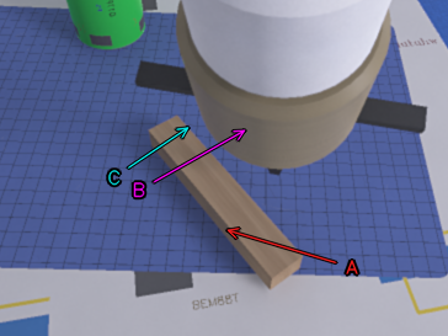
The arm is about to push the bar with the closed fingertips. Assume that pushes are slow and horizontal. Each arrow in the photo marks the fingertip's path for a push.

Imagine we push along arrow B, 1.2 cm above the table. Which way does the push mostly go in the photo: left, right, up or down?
right

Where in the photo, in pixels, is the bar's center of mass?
[219, 195]

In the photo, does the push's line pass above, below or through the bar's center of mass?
Above it

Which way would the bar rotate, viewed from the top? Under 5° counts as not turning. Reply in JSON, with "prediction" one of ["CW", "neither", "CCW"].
{"prediction": "CW"}
